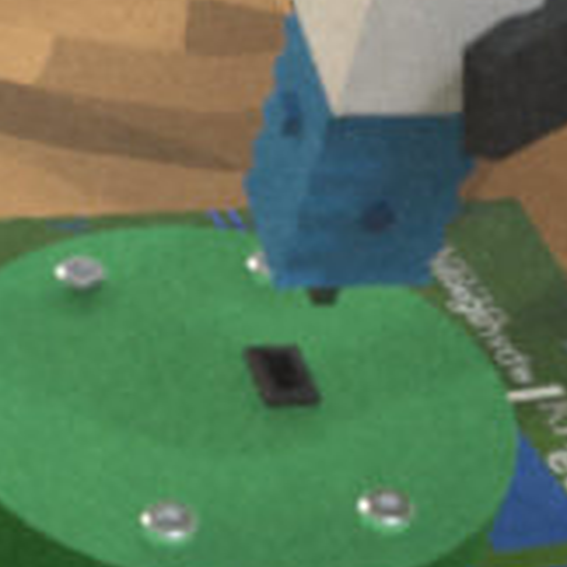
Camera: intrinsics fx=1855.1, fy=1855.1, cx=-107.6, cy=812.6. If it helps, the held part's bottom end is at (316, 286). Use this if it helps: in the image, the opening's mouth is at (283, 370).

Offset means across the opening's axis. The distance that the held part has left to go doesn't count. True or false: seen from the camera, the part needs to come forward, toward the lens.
False
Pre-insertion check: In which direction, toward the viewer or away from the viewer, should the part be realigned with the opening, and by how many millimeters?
Away from the viewer, 10.6 mm
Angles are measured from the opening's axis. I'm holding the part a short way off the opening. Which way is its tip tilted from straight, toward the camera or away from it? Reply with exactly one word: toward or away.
away
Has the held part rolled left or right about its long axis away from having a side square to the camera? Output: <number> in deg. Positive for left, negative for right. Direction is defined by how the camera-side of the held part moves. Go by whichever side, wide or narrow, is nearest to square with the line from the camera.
-25.4
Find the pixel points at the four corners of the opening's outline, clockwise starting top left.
(260, 351), (288, 350), (305, 388), (277, 390)
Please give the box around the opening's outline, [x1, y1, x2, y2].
[260, 350, 305, 390]
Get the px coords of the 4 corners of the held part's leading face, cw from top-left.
(297, 265), (320, 264), (334, 306), (311, 307)
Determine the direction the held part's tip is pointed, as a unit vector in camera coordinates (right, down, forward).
[-0.06, 0.53, 0.84]
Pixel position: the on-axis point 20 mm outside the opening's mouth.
(324, 206)
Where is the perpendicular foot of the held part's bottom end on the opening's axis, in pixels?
(319, 226)
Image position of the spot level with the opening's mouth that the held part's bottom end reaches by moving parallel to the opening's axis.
(278, 430)
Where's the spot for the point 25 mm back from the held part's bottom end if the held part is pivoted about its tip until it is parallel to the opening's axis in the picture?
(379, 40)
